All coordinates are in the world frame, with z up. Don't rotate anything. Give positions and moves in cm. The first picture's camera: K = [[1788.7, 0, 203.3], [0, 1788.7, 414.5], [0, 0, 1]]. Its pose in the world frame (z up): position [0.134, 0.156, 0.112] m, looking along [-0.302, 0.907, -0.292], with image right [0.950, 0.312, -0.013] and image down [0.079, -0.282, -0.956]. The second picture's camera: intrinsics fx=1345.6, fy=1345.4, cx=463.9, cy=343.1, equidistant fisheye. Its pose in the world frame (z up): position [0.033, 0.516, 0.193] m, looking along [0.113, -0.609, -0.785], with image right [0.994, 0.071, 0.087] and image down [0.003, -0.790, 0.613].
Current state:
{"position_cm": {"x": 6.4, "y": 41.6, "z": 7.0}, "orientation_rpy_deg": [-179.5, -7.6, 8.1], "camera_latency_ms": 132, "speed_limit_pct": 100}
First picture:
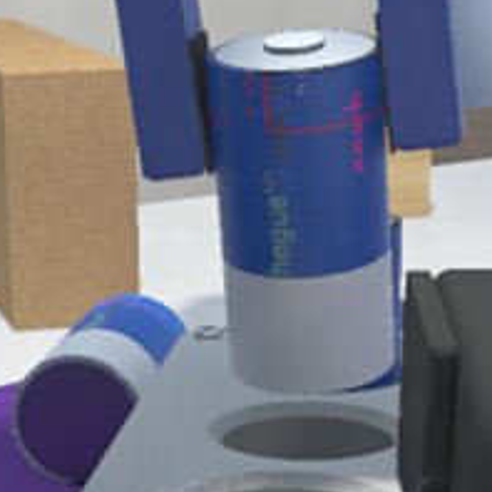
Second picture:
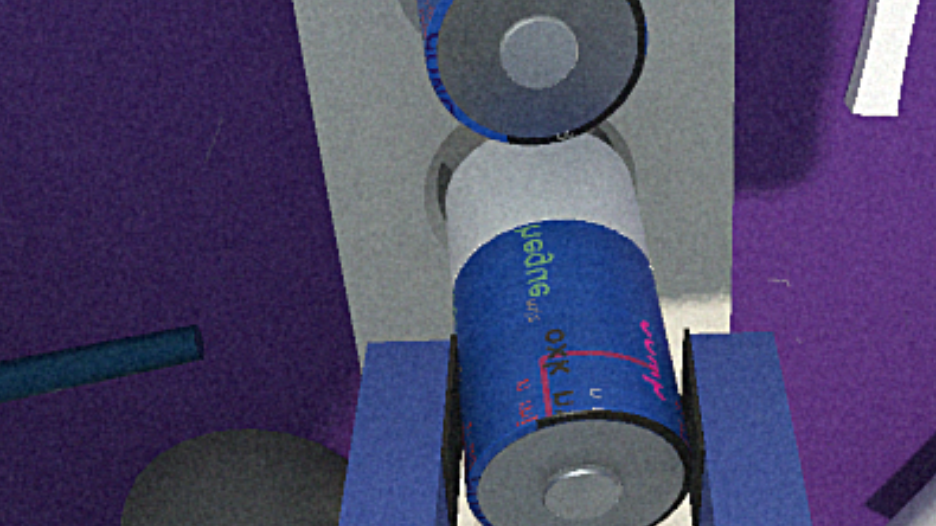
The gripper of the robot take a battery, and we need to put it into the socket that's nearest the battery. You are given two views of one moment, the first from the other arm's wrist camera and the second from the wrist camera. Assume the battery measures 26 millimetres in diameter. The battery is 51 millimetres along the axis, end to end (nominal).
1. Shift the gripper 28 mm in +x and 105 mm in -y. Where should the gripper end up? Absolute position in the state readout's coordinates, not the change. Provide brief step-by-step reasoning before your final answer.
Now at {"x": 6.4, "y": 41.6, "z": 7.0}
Move by {"x": 2.8, "y": -10.5, "z": 0.0}
x: 6.4 + 2.8 = 9.2
y: 41.6 - 10.5 = 31.1
z: 7.0 + 0.0 = 7.0
So: {"x": 9.2, "y": 31.1, "z": 7.0}
